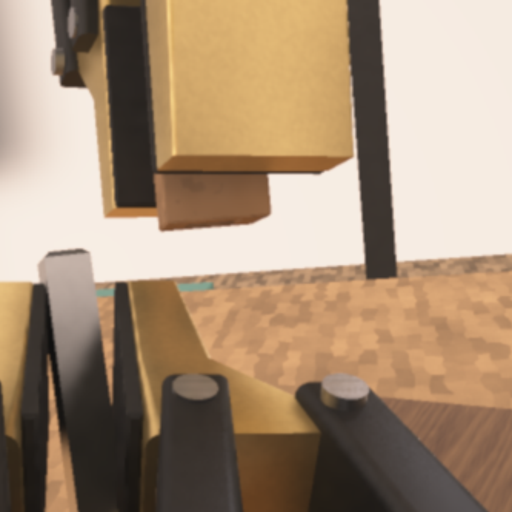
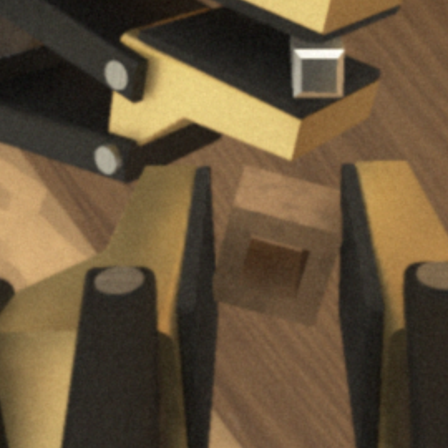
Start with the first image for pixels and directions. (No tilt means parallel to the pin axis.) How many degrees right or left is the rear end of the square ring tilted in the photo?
4° right.

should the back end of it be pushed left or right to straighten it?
left

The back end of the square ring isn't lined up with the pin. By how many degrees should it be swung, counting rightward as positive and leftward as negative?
-4°

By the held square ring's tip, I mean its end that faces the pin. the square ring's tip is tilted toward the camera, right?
no

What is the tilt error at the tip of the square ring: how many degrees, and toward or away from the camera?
5° away from the camera

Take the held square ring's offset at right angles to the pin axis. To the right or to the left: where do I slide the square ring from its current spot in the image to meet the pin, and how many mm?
To the left, 20.5 mm

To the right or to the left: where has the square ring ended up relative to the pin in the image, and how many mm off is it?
To the right, 20.5 mm

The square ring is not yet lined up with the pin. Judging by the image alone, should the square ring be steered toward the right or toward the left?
Toward the left
